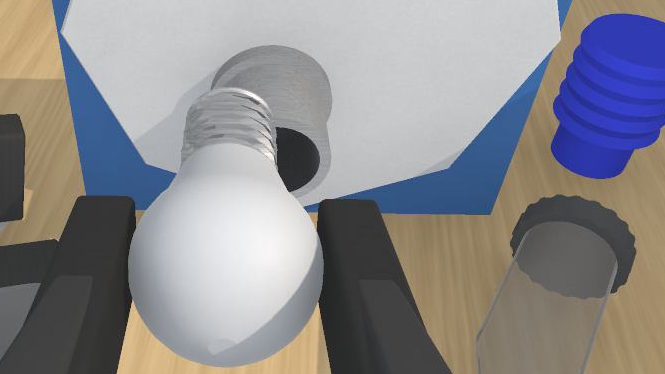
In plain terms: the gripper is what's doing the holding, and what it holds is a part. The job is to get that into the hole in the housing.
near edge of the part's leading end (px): (228, 87)
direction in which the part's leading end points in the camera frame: [0.02, -0.65, 0.76]
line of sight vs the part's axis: 37°
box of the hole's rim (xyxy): [228, 127, 319, 194]
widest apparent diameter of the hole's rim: 92 px
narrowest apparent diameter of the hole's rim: 67 px
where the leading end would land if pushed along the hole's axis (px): (230, 117)
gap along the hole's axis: 0.1 cm
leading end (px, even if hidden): (230, 121)
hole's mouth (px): (274, 162)
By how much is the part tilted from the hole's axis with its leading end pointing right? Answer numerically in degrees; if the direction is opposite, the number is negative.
1
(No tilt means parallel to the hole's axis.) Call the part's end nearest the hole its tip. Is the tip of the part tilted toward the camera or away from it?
away
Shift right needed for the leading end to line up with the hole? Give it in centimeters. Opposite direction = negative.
0.8
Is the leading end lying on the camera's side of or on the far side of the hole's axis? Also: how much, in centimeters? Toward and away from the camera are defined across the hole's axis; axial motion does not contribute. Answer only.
camera's side, 1.2 cm
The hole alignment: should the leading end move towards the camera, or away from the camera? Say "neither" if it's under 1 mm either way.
away
